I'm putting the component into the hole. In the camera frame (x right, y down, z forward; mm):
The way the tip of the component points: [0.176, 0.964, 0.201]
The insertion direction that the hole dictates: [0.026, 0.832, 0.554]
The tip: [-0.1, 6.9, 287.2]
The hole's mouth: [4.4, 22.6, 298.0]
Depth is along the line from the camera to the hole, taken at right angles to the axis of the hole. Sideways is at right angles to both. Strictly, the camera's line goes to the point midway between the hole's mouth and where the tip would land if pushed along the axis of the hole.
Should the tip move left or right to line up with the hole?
Right
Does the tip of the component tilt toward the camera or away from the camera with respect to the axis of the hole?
Toward
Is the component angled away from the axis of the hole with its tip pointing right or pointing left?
Right
